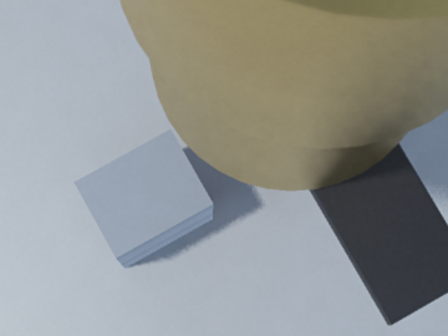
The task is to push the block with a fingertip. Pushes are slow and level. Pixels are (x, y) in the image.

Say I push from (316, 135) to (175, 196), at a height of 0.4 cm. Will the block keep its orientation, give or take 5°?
Yes
